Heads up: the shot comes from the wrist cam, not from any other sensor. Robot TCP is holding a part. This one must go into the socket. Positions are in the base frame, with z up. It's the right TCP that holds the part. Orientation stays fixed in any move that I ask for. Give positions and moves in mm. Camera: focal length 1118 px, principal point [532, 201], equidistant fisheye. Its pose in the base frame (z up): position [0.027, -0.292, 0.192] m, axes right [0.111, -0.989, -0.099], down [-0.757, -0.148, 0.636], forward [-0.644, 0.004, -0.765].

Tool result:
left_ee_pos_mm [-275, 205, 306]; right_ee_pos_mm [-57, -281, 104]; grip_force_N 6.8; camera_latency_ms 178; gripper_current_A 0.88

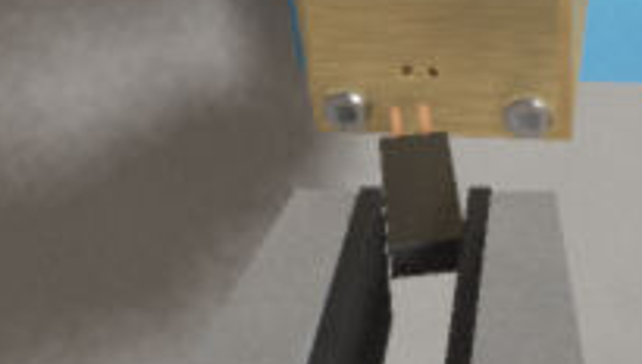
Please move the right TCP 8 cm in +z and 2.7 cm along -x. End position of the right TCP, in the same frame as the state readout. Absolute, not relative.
[-84, -281, 184]
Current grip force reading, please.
6.8 N
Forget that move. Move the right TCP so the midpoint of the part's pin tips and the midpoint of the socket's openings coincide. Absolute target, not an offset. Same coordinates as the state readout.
[-56, -281, 97]
